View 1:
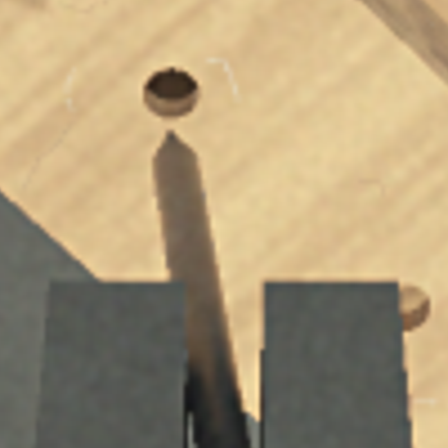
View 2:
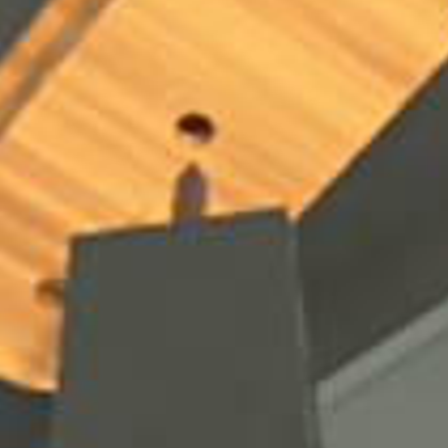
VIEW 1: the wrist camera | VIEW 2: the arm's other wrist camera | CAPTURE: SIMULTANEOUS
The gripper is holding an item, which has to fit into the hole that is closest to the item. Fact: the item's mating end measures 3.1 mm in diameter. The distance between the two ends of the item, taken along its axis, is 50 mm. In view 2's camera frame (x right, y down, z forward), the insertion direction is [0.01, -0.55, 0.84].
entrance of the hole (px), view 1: (171, 93)
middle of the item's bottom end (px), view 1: (170, 133)
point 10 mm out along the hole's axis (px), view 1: (168, 167)
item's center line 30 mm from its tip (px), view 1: (210, 370)
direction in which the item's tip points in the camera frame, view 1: [-0.09, -0.35, 0.93]
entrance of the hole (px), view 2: (194, 130)
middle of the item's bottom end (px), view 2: (193, 163)
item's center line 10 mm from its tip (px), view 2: (188, 215)
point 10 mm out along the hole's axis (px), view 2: (194, 188)
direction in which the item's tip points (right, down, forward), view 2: [0.05, -0.48, 0.88]
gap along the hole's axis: 6 mm
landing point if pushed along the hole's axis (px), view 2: (193, 131)
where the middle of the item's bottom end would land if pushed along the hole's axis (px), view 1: (171, 92)
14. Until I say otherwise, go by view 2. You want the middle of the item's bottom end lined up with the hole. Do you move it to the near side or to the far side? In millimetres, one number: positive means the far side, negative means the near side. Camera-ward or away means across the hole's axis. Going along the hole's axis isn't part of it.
0
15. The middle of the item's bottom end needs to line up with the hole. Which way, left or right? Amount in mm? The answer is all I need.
0 mm
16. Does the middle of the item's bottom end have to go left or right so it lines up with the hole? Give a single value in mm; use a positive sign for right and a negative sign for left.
0
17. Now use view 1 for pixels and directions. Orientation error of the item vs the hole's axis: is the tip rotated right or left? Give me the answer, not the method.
left
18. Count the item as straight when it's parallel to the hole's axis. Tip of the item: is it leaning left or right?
Left.
